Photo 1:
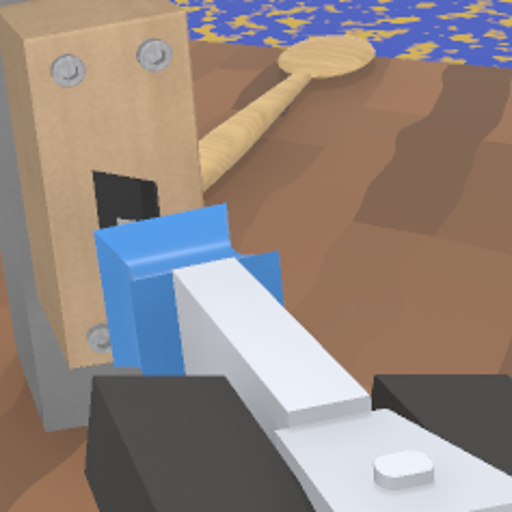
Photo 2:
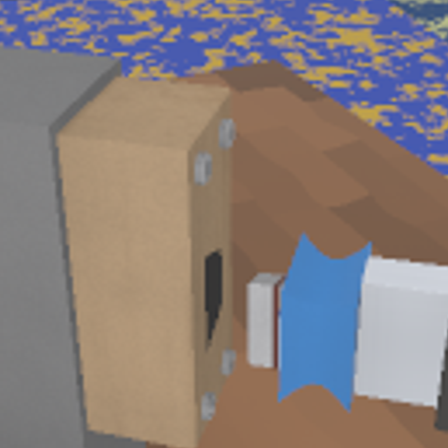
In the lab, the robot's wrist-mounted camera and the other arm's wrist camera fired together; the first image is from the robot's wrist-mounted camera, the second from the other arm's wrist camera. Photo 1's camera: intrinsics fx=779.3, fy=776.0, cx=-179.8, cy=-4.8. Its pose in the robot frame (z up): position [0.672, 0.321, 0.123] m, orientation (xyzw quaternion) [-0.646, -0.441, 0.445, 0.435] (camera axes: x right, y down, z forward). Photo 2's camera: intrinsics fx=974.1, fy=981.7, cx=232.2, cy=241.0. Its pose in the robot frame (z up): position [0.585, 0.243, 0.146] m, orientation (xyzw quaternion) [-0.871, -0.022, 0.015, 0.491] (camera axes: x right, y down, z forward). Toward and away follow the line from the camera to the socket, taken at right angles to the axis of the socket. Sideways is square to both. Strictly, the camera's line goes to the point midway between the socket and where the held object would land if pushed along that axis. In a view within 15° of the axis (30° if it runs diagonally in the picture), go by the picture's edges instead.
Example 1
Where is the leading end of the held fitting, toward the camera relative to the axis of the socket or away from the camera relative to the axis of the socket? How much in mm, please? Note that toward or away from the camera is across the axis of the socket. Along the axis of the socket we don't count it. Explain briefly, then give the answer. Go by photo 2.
Photo 2: tip at (253, 310), socket at (213, 291)
Photo 1: tip at (148, 261), socket at (129, 221)
Let g be the gap along the axis, d the offset away from photo 2's camera, and s the offset downward in photo 2
s ≈ 2.2 mm
In photo 2 it looks 7.0 mm out along the axis: 0.97 g + 0.24 d = 7.0
In photo 1 it looks 5.8 mm out along the axis: 0.58 g + 0.72 d + 0.38 s = 5.8
Solving: g = 6.9 mm, d = 1.4 mm
Answer: away, 1.4 mm

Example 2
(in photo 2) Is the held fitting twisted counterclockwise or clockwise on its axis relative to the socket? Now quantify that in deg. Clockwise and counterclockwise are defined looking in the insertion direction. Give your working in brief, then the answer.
Across its tip, its midline runs from (253, 346) to (253, 272)
Matched to the socket, that would run from (252, 347) to (253, 272)
So it's rolled about 1° counterclockwise
Answer: counterclockwise, 1 deg

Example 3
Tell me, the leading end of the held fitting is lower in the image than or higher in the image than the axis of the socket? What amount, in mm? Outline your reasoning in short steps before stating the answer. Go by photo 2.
Tip at (253, 310), socket at (213, 291)
Gap along the axis ≈ 6.9 mm
Pushed straight in, it lands at (213, 304)
Its miss has a component of 13.0 px down in the image
Scale that way ≈ 6.0 px/mm
Offset = 13.0 / 6.0 = 2.2 mm
Answer: lower, 2.2 mm
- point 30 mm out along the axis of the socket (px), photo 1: (230, 354)
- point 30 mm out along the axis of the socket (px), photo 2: (393, 319)
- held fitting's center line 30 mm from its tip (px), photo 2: (434, 337)
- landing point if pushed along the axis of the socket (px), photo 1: (130, 236)

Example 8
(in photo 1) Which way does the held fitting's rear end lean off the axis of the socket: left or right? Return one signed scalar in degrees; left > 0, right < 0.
-1
